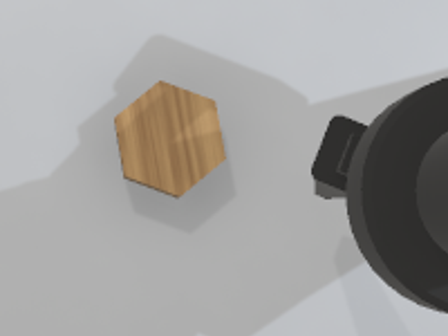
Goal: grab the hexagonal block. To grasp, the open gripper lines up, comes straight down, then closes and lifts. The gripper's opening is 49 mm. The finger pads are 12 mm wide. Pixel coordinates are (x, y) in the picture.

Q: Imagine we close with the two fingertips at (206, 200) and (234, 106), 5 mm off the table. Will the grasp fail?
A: Yes
